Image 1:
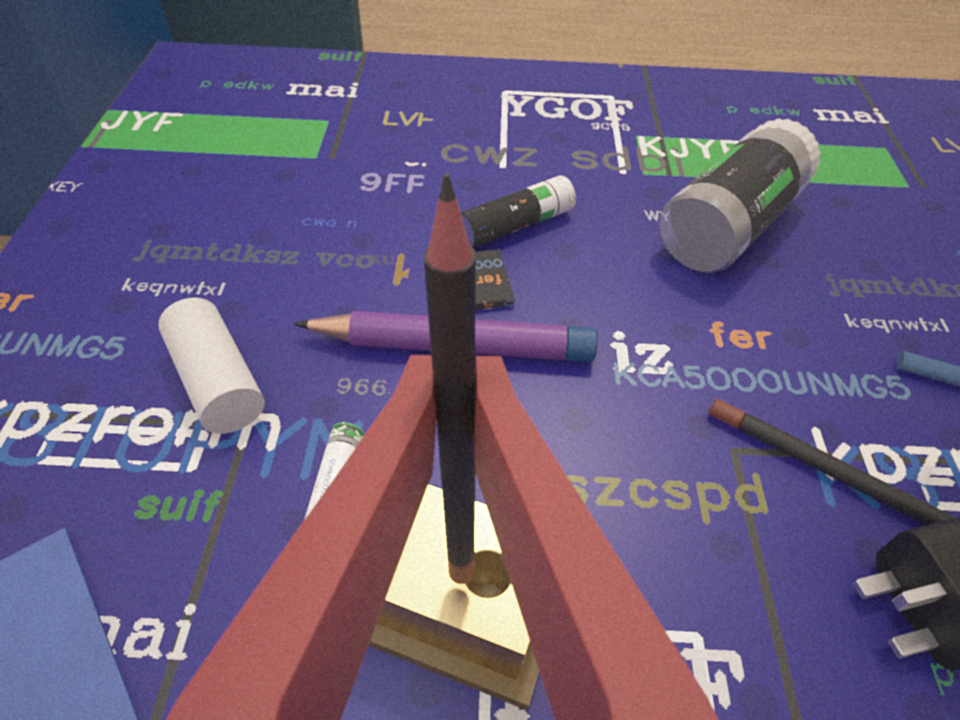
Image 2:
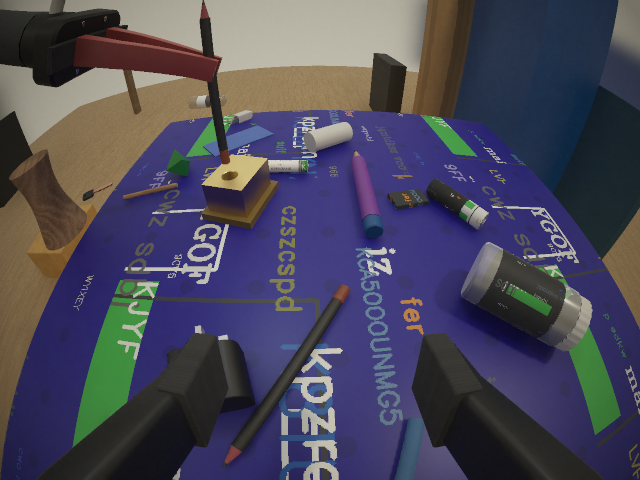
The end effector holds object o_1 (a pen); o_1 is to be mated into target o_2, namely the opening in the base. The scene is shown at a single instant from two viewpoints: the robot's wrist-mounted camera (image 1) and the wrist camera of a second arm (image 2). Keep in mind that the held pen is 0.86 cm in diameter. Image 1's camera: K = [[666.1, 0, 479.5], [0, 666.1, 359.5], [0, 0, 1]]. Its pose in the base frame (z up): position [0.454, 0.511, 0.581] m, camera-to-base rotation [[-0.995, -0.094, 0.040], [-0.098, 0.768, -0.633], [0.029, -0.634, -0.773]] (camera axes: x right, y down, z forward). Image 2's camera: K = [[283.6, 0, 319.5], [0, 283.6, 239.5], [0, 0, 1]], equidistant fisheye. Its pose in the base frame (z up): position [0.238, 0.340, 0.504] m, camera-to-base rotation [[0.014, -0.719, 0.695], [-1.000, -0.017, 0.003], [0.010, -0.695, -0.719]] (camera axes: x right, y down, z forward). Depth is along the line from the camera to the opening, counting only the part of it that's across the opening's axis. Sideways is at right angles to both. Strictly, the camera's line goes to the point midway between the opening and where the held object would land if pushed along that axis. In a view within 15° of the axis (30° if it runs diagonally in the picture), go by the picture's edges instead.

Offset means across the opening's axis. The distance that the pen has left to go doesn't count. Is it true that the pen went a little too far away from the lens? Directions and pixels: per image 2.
Yes
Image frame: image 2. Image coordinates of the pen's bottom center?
(226, 162)
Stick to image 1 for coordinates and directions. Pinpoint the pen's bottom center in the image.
(461, 572)
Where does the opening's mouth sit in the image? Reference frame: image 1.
(487, 573)
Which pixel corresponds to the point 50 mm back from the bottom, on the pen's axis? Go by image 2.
(217, 113)
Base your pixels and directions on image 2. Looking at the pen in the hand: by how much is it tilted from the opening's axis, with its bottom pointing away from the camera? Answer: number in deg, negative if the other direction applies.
-1
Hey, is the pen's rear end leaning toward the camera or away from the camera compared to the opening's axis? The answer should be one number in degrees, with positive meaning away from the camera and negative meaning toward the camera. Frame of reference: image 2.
1
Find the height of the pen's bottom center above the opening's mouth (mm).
8.9 mm
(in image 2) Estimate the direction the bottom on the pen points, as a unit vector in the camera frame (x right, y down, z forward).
[-0.01, 0.71, 0.70]
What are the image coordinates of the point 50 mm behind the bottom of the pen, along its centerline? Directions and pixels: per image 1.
(458, 498)
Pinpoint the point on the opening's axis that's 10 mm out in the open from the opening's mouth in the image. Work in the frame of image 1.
(488, 561)
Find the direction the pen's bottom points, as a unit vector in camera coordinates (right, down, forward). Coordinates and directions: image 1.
[-0.01, 0.63, 0.77]
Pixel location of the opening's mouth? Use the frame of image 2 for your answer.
(229, 175)
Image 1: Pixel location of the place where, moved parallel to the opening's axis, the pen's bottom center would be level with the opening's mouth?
(461, 583)
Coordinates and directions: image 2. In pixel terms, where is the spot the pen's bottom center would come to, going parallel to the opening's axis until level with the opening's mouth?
(227, 170)
